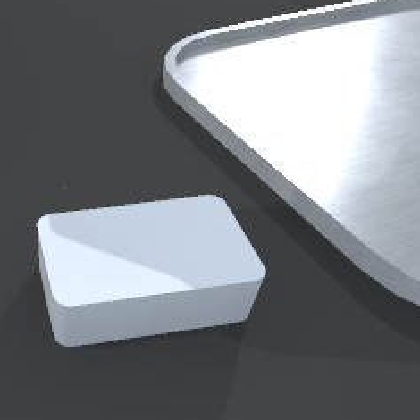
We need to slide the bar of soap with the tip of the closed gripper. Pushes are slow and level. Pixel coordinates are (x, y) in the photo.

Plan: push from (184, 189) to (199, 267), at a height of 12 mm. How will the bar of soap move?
It slides, and turns clockwise by about 35° (seen from above).
